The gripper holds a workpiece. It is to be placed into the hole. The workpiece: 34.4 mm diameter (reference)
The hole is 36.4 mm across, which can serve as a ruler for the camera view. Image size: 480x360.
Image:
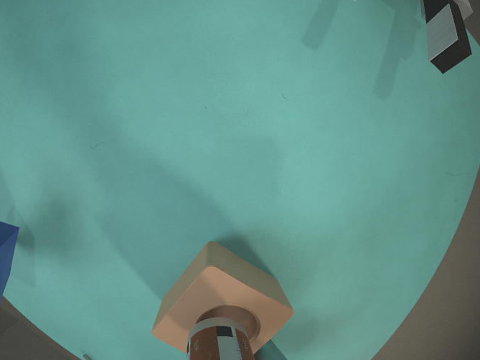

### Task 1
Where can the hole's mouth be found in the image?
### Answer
(228,329)
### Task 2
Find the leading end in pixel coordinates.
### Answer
(217,337)
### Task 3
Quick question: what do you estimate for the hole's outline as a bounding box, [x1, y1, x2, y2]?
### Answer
[198, 307, 257, 349]
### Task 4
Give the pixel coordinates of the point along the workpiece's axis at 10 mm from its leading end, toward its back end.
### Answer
(218,347)
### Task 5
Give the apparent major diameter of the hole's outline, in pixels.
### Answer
59
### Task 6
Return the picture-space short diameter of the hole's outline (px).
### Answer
42
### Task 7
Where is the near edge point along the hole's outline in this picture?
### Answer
(226,307)
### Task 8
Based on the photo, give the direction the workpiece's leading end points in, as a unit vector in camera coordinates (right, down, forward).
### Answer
[-0.08, 0.05, 1.00]
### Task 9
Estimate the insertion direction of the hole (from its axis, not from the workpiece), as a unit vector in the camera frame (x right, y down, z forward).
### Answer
[-0.03, 0.03, 1.00]
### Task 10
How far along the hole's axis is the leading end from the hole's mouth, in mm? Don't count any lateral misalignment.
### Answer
7.4 mm
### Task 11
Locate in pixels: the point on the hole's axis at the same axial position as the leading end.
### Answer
(228,337)
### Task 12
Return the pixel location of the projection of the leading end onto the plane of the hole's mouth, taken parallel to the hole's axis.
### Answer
(217,330)
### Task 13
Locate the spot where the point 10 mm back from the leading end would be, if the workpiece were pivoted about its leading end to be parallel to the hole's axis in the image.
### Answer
(217,348)
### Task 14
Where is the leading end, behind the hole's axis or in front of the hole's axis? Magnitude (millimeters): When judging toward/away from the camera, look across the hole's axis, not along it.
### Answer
0.4 mm in front
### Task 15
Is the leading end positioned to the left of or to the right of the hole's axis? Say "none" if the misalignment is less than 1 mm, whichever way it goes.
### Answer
left
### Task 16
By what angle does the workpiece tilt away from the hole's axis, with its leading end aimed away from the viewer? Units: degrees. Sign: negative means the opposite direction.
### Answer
1
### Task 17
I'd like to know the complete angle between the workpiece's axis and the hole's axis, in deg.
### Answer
3
